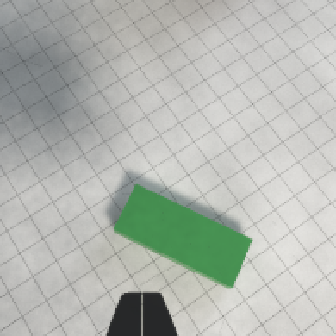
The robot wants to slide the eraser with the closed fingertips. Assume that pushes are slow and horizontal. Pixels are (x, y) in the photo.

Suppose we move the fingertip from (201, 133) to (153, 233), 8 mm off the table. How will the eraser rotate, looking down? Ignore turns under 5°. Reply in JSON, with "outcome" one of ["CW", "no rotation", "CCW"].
{"outcome": "CCW"}
